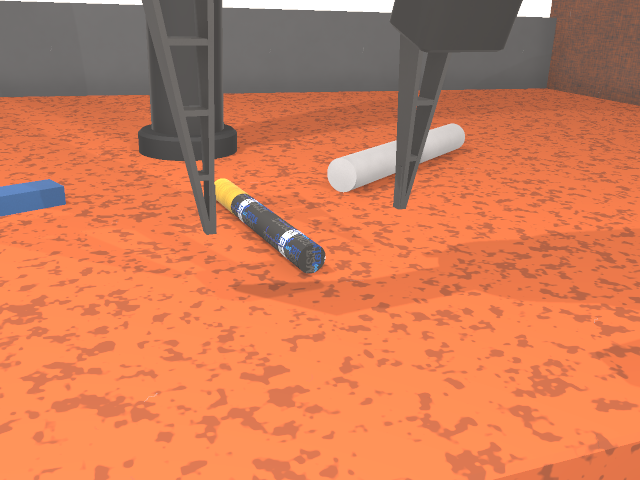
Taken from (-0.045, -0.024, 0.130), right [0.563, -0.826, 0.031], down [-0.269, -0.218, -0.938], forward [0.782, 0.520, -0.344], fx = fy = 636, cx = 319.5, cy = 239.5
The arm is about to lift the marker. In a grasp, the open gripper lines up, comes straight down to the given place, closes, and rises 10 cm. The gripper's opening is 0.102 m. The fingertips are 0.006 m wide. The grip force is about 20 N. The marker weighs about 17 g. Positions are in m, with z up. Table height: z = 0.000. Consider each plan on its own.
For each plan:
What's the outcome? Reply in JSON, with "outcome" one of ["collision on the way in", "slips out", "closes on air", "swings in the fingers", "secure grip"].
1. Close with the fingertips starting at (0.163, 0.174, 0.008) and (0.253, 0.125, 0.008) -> {"outcome": "secure grip"}
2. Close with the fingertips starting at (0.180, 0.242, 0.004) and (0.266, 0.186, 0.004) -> {"outcome": "secure grip"}
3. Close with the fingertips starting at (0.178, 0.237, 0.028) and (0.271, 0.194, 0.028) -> {"outcome": "closes on air"}
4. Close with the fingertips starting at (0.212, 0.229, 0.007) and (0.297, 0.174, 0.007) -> {"outcome": "secure grip"}
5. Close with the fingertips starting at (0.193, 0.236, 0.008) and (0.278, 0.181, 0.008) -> {"outcome": "secure grip"}
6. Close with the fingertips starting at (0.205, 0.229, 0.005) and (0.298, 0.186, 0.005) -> {"outcome": "secure grip"}
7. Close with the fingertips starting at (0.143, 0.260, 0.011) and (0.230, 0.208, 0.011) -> {"outcome": "collision on the way in"}
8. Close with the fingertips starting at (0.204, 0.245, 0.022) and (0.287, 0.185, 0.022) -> {"outcome": "closes on air"}
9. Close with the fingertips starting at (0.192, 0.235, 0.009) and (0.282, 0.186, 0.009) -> {"outcome": "secure grip"}
